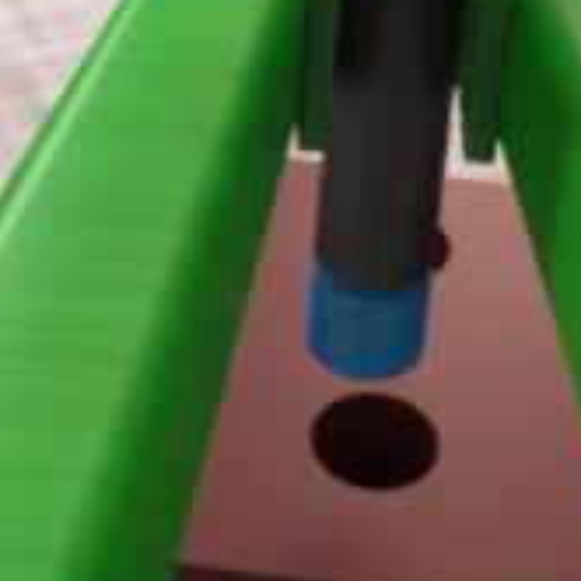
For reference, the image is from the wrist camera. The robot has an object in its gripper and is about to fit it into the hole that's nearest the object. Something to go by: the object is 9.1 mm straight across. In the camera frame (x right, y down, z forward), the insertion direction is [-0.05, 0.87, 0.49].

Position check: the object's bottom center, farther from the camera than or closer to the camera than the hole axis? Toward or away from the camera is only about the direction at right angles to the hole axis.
closer

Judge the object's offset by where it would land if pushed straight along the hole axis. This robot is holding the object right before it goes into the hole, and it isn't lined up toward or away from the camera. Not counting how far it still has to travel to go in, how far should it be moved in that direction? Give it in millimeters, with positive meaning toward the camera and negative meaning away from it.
-2.1 mm

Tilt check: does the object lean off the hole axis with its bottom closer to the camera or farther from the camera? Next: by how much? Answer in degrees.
closer, 5°

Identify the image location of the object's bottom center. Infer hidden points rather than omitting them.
[363, 351]

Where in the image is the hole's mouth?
[374, 440]

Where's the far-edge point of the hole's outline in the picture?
[379, 393]

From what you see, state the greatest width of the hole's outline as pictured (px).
130 px

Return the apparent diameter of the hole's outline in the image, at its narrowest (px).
97 px

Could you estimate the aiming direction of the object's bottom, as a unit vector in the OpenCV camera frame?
[-0.06, 0.91, 0.41]

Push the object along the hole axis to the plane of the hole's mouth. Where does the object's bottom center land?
[352, 457]

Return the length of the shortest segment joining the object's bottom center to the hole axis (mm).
2.7 mm
